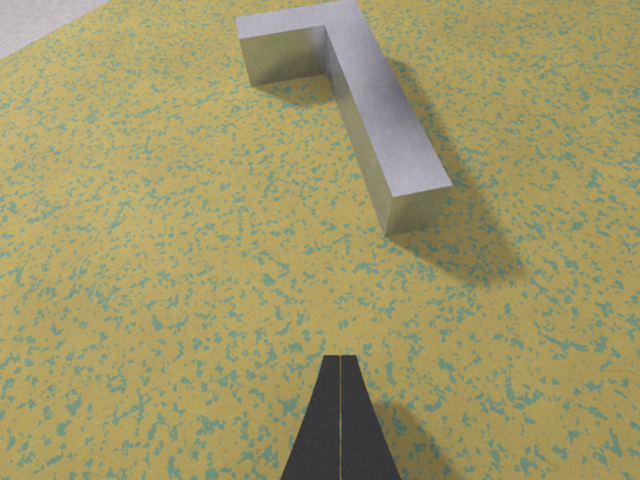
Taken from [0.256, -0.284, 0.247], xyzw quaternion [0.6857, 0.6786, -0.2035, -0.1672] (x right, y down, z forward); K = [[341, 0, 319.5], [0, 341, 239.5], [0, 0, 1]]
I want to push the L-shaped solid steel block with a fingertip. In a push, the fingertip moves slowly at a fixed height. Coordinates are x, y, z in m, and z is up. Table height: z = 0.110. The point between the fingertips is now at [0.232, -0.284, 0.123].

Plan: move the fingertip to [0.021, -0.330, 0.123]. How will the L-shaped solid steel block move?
It slides, and turns clockwise by about 15° (seen from above).

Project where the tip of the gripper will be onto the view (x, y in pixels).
[262, 32]

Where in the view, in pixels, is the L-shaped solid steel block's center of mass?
[344, 85]

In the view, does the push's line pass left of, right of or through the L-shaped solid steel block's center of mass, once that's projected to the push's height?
Left of it
